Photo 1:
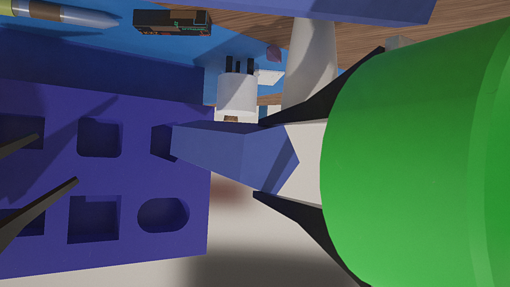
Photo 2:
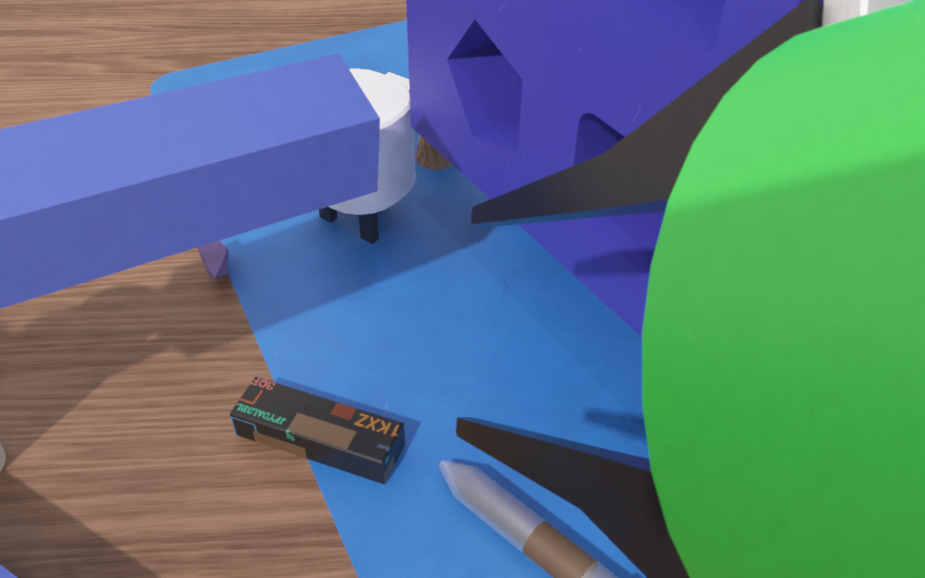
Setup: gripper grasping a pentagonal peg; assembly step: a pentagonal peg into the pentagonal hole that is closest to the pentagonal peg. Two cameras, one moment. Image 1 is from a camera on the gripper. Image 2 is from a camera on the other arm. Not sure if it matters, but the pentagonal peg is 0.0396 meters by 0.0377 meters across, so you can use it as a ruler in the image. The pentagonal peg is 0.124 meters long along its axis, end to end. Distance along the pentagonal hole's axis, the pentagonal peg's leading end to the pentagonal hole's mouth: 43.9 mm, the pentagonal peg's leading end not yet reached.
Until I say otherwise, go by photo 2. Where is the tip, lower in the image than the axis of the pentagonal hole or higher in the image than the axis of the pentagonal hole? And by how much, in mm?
Higher, 3.8 mm

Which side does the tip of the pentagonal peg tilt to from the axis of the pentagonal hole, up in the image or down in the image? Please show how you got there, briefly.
Tip at (349, 125)
50 mm back along its center line: (181, 170)
If it were straight, that would be at (184, 184)
The difference has a component of 14.0 px up in the image
At about 3.88 px/mm, that's 14.0 / 3.88 = 3.6 mm
Its tail end leans asin(3.6 / 50) = 4° that way, so its tip points down in the image
Final answer: Down

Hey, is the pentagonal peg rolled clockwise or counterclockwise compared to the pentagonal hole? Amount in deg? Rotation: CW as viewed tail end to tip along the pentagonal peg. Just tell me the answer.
Clockwise, 1 deg

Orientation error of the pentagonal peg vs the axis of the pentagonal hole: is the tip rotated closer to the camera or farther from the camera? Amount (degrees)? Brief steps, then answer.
Tip at (349, 125)
50 mm back along its center line: (181, 170)
If it were straight, that would be at (184, 184)
The difference has a component of 1.8 px closer to the camera
At about 0.7 px/mm, that's 1.8 / 0.7 = 2.6 mm
Its tail end leans asin(2.6 / 50) = 3° that way, so its tip points farther from the camera
Final answer: Farther, 3 deg

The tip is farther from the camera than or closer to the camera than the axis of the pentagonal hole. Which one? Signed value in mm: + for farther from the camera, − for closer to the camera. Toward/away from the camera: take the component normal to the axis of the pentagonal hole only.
+4.8
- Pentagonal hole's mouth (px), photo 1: (169, 141)
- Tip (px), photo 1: (190, 141)
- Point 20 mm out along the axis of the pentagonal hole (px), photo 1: (175, 141)
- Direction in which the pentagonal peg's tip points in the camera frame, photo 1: [-0.51, -0.09, 0.85]
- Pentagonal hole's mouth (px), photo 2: (485, 90)
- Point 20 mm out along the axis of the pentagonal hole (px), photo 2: (430, 110)
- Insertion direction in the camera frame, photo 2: [0.83, -0.39, 0.40]
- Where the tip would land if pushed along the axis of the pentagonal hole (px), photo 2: (474, 81)
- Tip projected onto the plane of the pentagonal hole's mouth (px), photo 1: (175, 142)
